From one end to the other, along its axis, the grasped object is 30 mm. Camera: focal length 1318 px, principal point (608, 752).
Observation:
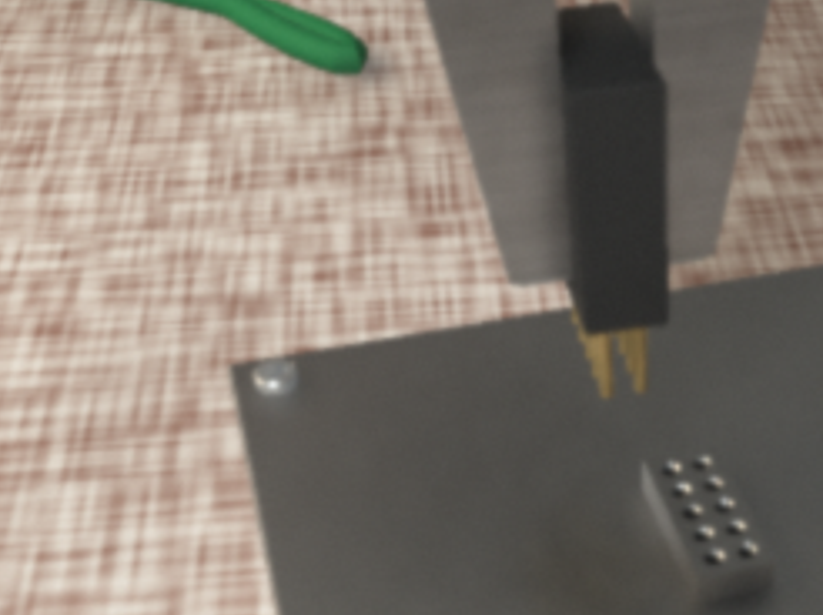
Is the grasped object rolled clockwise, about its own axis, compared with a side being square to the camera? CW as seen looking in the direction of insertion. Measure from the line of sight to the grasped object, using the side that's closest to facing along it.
No
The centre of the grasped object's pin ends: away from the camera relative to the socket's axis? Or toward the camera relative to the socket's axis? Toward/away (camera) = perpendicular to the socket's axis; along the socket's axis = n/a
Away
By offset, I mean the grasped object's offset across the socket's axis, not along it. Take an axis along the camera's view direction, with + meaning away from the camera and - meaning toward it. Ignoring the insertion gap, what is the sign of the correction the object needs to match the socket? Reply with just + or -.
-
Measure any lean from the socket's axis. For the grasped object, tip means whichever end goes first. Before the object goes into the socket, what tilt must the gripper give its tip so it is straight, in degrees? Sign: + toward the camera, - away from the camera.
-3°
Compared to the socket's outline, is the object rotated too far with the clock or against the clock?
with
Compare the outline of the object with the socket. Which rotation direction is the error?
Clockwise
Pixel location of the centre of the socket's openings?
(707, 509)
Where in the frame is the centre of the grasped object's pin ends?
(609, 353)
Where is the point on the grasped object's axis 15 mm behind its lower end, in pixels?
(603, 212)
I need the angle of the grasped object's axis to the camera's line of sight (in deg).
58°
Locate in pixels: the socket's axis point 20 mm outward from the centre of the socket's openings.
(720, 344)
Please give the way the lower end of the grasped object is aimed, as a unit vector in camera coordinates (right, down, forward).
[0.04, 0.66, 0.75]
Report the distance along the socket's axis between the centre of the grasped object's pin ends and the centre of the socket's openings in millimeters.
11.0 mm
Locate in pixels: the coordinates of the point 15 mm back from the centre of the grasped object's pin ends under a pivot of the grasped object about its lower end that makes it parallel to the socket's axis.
(609, 217)
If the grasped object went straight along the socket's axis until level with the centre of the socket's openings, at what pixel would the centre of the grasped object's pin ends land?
(608, 439)
